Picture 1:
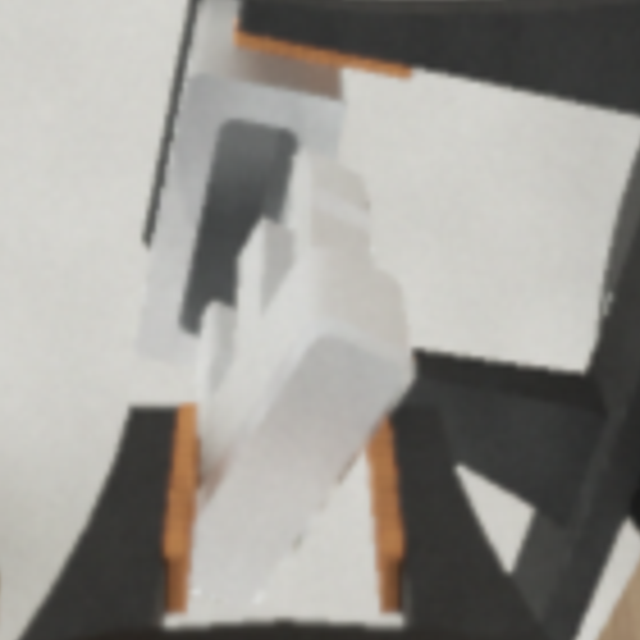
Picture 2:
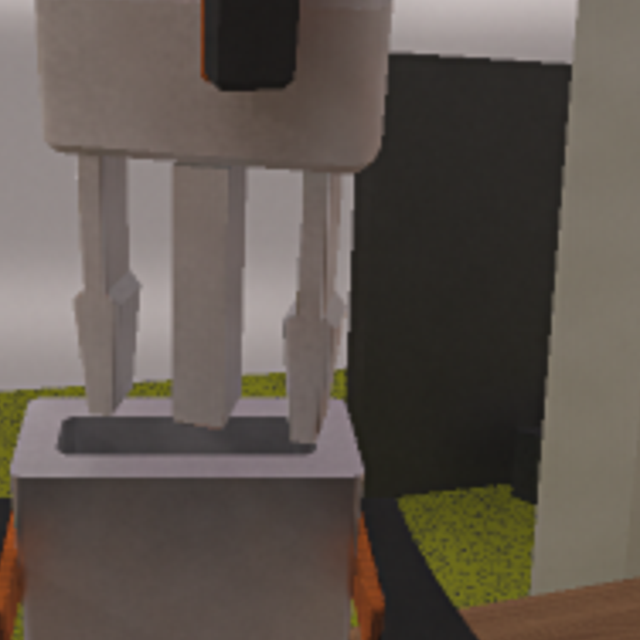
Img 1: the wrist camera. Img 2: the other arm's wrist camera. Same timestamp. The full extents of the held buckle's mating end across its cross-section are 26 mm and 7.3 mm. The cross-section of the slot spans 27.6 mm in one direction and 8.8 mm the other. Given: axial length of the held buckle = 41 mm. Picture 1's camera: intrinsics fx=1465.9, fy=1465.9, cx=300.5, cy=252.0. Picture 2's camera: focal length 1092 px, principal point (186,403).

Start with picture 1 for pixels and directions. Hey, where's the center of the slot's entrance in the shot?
(236,235)
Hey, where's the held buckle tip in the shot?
(281,249)
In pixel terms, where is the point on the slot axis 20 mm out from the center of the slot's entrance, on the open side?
(230,326)
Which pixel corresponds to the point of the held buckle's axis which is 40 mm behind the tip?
(281,469)
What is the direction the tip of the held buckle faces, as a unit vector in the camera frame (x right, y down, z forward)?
[-0.01, -0.46, 0.89]
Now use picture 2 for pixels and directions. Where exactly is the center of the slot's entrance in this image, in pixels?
(186,435)
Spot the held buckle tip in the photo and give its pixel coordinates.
(207,412)
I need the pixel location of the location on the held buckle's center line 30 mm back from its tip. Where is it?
(210,115)
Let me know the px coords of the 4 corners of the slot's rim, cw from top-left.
(62,415), (310,415), (319,455), (54,455)
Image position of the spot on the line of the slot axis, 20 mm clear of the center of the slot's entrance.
(186,259)
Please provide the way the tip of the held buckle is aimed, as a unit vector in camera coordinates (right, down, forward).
[0.00, 0.89, 0.46]
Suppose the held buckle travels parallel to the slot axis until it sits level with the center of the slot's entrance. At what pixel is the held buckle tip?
(207,457)
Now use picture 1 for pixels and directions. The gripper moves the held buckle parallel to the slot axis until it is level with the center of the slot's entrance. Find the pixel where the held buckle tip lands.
(281,227)
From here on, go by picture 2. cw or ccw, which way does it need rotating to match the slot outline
ccw
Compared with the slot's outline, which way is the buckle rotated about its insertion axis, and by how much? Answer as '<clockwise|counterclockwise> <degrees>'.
clockwise 16.0
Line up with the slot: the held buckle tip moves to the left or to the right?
Left
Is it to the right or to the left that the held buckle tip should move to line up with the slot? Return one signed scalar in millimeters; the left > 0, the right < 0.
2
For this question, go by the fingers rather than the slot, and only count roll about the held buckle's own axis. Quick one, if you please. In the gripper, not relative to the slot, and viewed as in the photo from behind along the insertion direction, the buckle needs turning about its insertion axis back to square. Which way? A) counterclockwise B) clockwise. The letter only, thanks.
A
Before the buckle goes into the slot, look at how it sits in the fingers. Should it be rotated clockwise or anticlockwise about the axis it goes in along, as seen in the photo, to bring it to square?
It should be rotated anticlockwise.
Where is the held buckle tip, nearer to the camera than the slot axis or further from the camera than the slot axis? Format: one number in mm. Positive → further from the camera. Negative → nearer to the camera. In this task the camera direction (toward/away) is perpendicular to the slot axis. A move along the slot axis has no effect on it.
-5
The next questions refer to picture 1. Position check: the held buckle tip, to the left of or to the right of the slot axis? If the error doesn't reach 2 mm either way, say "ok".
Right
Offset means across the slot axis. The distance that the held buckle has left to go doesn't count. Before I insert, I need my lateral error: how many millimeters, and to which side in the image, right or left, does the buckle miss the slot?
5 mm, right
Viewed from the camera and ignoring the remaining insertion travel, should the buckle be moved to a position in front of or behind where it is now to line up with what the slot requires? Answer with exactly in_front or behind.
behind
